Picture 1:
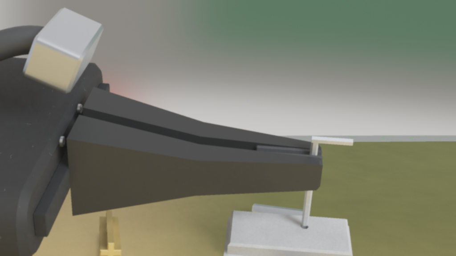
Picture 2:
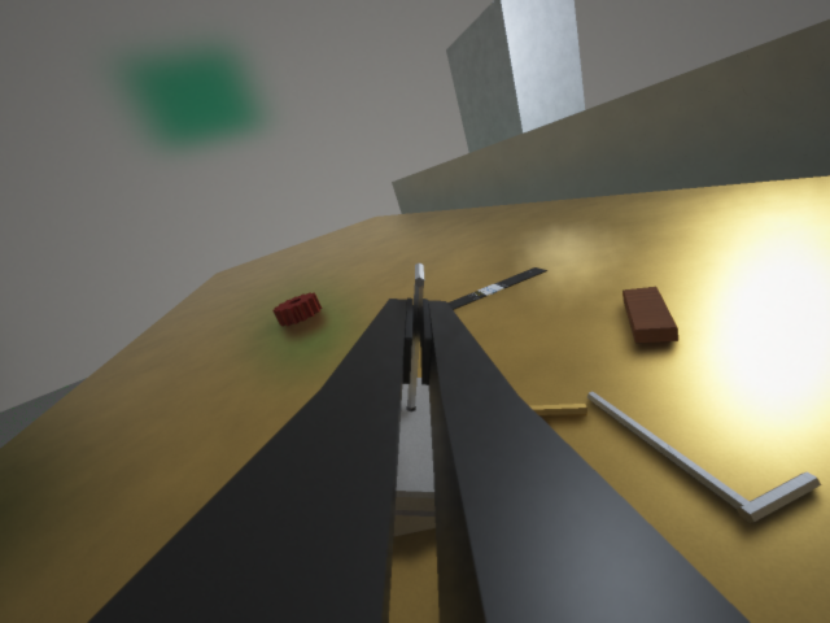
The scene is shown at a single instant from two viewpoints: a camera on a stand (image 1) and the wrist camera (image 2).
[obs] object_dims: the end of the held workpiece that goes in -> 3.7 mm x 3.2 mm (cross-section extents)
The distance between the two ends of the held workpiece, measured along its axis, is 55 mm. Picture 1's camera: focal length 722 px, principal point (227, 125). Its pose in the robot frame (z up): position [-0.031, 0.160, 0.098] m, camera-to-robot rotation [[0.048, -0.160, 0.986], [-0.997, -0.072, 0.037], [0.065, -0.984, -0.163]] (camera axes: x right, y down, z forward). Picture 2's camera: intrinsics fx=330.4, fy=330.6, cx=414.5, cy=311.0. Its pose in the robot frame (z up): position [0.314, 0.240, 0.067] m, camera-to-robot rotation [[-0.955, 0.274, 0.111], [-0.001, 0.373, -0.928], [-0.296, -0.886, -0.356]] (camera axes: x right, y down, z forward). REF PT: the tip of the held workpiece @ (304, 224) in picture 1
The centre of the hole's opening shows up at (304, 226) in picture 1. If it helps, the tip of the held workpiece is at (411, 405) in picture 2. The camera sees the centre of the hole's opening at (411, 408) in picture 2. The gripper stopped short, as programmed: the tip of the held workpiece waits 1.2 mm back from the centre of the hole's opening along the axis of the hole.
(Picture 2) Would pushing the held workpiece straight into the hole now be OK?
Yes. It's lined up and straight, so guide it straight in.
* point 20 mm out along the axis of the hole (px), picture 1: (308, 195)
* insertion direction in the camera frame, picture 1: [-0.04, 0.87, 0.49]
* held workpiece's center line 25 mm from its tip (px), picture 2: (414, 351)
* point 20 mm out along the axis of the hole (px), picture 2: (413, 365)
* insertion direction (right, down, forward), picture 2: [-0.05, 0.93, 0.37]
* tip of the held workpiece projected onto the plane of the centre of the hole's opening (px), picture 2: (411, 408)
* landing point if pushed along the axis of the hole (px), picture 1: (304, 226)
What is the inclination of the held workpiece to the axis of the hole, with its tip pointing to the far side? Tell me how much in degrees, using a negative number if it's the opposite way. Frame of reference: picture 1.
0
